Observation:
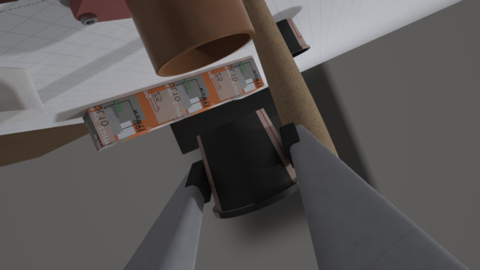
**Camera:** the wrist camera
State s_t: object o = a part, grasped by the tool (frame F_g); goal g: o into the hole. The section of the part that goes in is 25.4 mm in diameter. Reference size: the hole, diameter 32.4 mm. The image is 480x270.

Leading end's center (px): [229, 122]
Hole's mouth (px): [206, 55]
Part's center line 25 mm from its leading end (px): [257, 187]
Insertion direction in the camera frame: [-0.39, -0.92, -0.04]
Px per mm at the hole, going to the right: 2.9
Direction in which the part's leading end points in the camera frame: [-0.39, -0.92, -0.04]
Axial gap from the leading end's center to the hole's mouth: 24 mm
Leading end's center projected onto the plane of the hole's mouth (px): [202, 59]
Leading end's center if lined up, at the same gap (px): [234, 120]
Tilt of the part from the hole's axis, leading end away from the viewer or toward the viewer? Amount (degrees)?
0 degrees
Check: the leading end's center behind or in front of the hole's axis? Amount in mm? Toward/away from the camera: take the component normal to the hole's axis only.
Behind, 3 mm
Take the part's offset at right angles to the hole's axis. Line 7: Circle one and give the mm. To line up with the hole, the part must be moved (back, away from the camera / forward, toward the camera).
Forward, toward the camera, 3 mm
